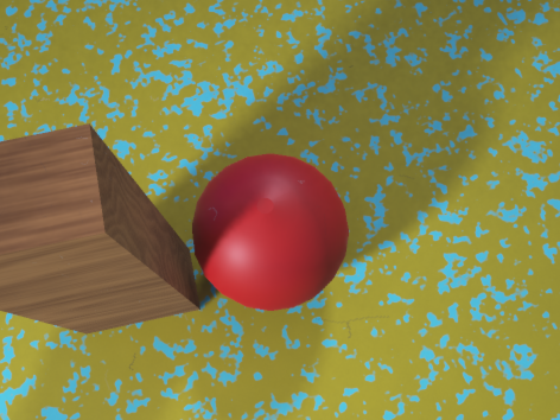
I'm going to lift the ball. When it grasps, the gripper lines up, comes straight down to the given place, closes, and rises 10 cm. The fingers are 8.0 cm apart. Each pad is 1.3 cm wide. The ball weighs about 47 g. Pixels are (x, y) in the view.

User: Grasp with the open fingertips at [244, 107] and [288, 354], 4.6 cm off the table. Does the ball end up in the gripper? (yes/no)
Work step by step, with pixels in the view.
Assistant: Way in: clear.
The fingers overlap it by 0.7 cm from their tips.
They meet a corner or a slope.
That's too steep for friction to hold.
Answer: no
